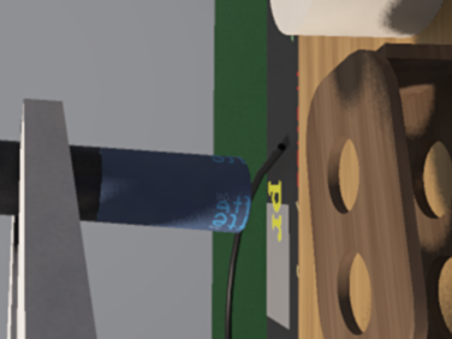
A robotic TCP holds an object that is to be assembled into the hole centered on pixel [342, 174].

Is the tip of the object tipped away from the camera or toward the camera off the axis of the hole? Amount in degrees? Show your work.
If it were straight, the object would be seen about 76° from end-on
It's seen about 70° from end-on
Its rear end leans 76 - 70 = 6° toward the camera, so its tip points away from the camera
Final answer: 6° away
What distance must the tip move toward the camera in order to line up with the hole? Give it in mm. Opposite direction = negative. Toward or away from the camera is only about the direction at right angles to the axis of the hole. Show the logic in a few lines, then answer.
Tip at (239, 194), hole at (342, 174)
Gap along the axis ≈ 23.6 mm
Pushed straight in, it lands at (370, 201)
Its miss has a component of 28.4 px toward the camera
Scale that way ≈ 2.15 px/mm
Offset = 28.4 / 2.15 = 13.2 mm
Final answer: -13.2
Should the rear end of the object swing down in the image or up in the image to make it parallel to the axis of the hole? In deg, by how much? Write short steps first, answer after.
Tip at (239, 194)
30 mm back along its center line: (81, 183)
If it were straight, that would be at (80, 186)
The difference has a component of 3.5 px up in the image
At about 5.21 px/mm, that's 3.5 / 5.21 = 0.7 mm
Its rear end leans asin(0.7 / 30) = 1° that way, so its tip points down in the image
Final answer: 1° down
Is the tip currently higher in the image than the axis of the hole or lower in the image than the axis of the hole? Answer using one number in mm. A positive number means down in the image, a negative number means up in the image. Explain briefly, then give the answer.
Tip at (239, 194), hole at (342, 174)
Gap along the axis ≈ 23.6 mm
Pushed straight in, it lands at (370, 201)
Its miss has a component of 25.8 px down in the image
Scale that way ≈ 5.14 px/mm
Offset = 25.8 / 5.14 = 5.0 mm
Final answer: 5.0
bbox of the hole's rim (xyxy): [327, 135, 358, 213]
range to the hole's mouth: 16.2 cm
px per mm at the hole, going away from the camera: 1.9
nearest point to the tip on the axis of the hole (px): (223, 168)
